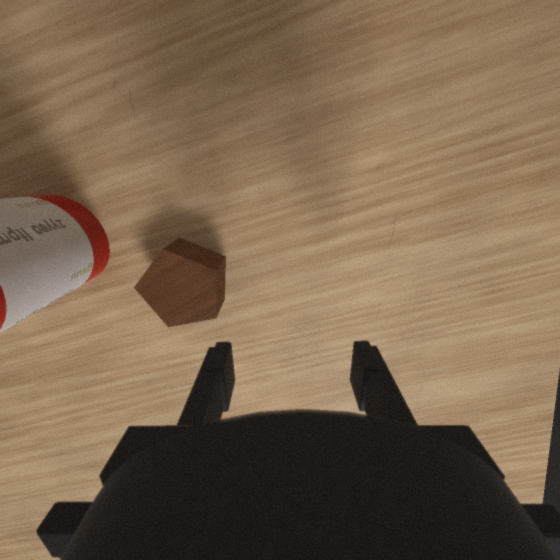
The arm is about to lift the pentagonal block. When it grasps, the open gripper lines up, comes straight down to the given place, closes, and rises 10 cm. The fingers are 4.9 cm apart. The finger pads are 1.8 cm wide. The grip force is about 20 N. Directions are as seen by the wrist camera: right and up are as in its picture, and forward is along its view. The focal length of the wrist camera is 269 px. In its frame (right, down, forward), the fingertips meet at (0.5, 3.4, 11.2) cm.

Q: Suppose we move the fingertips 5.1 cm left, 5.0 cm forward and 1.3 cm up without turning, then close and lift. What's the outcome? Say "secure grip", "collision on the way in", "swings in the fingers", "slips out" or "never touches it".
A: secure grip

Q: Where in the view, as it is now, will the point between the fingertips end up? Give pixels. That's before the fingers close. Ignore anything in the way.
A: (203, 314)
